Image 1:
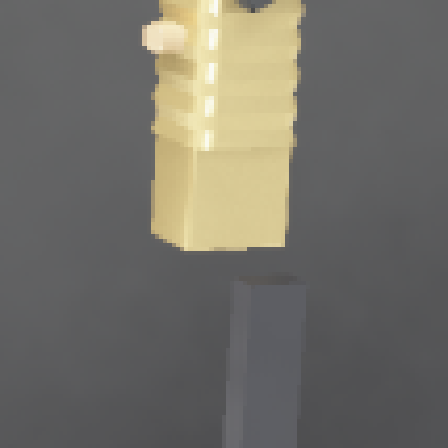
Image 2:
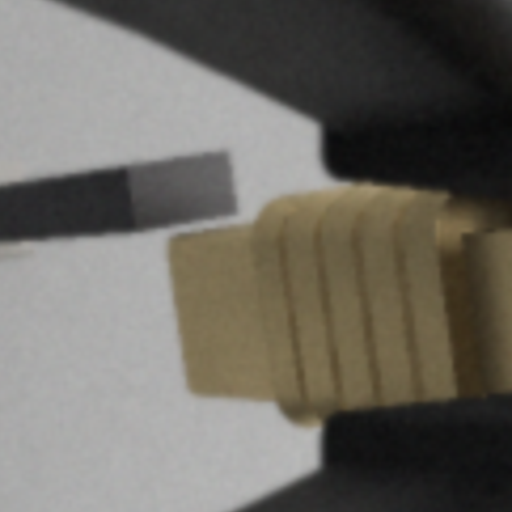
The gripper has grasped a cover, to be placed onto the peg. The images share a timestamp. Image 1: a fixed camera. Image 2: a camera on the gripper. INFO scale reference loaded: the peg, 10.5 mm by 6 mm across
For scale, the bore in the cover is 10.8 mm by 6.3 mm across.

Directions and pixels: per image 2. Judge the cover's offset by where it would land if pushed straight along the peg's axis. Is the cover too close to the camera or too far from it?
Too far
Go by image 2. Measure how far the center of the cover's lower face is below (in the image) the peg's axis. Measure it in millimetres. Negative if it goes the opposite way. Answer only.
10
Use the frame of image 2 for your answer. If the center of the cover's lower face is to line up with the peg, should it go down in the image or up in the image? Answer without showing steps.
Up
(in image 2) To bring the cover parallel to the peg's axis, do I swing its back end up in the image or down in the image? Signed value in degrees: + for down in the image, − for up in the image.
0
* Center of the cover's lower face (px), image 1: (217, 239)
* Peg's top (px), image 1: (270, 280)
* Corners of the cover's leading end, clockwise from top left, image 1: (148, 232), (246, 227), (287, 246), (187, 252)
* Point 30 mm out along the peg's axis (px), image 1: (281, 101)
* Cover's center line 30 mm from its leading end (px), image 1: (227, 62)
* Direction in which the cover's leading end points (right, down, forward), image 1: [-0.04, 0.99, 0.13]
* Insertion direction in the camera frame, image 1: [-0.05, 0.99, 0.12]
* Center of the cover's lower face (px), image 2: (266, 300)
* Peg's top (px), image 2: (183, 190)
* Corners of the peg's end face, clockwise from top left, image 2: (126, 165), (229, 149), (238, 214), (136, 233)
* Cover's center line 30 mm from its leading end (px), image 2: (453, 297)
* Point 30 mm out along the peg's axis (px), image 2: (351, 172)
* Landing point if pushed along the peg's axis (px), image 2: (243, 300)
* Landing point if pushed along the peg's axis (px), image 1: (216, 266)
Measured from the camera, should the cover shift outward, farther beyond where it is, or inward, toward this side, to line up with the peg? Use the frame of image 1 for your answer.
Inward
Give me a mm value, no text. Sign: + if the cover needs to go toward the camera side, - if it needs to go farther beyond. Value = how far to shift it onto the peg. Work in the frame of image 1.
7
